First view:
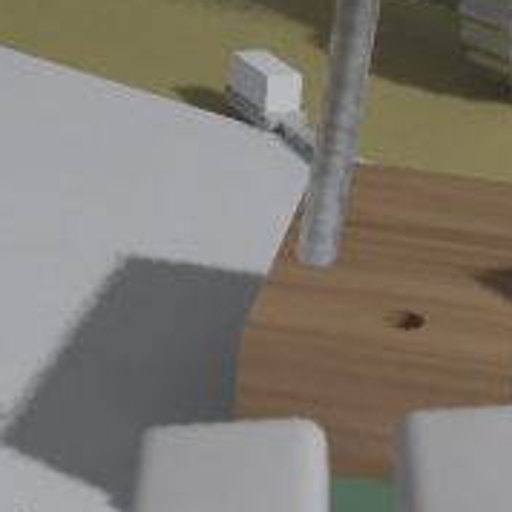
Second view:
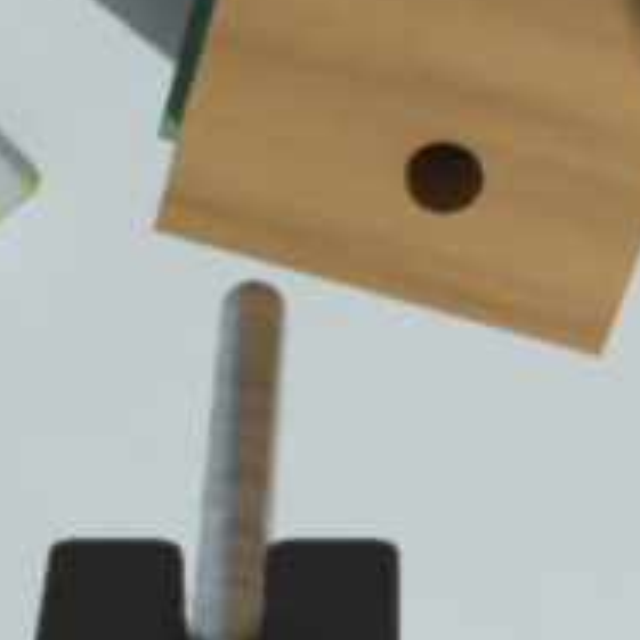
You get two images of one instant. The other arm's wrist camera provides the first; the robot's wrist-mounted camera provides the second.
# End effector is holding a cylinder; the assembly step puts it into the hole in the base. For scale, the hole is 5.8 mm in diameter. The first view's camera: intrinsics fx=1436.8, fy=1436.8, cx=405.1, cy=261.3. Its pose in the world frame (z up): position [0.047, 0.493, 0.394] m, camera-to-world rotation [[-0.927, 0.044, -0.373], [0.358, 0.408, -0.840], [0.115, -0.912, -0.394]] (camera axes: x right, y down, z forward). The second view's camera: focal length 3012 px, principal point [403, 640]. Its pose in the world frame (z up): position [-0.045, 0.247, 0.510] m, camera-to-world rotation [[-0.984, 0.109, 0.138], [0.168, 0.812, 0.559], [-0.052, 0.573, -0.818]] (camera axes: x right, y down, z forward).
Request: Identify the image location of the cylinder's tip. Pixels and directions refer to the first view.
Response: [314, 268]
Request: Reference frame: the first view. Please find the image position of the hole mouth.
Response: [401, 319]
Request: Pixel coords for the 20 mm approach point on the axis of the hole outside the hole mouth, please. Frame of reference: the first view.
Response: [420, 174]
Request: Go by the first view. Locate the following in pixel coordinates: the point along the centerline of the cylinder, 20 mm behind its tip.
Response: [340, 113]
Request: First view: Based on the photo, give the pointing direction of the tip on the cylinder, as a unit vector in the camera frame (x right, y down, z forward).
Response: [-0.17, 0.89, 0.41]
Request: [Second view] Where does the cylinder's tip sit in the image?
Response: [255, 296]
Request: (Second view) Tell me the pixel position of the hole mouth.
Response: [443, 177]
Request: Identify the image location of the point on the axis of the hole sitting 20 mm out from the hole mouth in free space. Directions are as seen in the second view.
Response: [431, 312]
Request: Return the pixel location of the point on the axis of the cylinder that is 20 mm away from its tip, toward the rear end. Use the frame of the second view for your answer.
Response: [242, 453]
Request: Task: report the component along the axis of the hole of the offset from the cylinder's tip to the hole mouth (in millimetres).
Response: 9.2
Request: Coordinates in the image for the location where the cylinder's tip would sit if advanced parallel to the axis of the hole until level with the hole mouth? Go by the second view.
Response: [266, 236]
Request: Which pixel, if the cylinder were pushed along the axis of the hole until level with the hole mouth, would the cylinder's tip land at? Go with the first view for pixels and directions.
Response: [308, 336]
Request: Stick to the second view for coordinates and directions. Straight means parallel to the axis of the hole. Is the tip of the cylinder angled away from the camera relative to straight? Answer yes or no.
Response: no
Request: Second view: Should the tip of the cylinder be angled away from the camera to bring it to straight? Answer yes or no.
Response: yes
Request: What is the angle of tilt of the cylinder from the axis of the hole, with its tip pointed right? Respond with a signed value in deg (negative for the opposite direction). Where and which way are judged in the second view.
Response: -3.2
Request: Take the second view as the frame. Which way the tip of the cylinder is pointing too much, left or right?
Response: It points too much to the left.
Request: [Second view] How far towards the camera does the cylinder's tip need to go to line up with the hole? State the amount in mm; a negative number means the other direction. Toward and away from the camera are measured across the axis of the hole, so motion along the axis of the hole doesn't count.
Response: 6.8
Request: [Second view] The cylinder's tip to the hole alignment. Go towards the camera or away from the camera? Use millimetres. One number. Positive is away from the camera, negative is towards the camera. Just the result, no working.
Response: -6.8
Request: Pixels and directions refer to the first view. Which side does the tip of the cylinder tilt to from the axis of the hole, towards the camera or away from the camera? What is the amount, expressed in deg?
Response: 1.5° away
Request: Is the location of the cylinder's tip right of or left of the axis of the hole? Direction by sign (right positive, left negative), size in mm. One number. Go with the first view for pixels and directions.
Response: -11.5
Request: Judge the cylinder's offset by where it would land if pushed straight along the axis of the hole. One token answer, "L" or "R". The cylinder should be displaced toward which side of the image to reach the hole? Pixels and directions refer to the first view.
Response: R
